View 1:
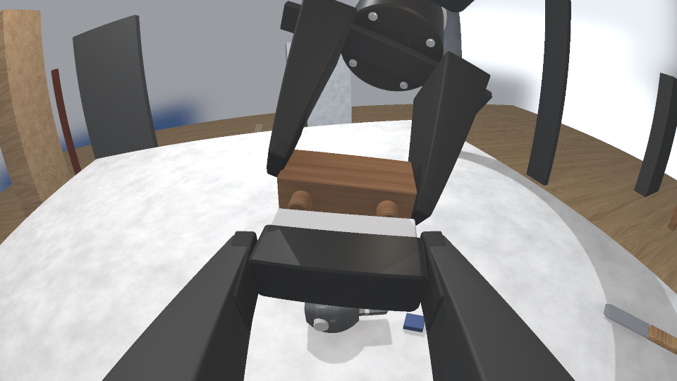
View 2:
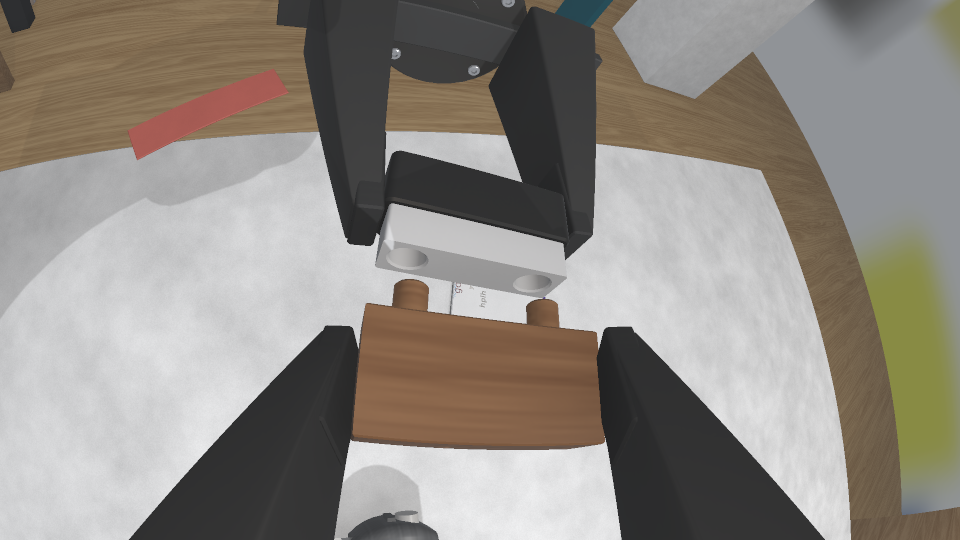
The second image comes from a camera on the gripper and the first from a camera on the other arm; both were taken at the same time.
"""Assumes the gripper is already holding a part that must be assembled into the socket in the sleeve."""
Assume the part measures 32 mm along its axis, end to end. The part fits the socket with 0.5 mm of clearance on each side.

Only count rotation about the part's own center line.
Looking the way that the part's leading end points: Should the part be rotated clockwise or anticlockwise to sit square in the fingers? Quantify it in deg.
18 degrees anticlockwise
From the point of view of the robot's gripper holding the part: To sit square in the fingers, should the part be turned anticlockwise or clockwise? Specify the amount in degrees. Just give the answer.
18 degrees anticlockwise
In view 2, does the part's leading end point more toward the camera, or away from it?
Away
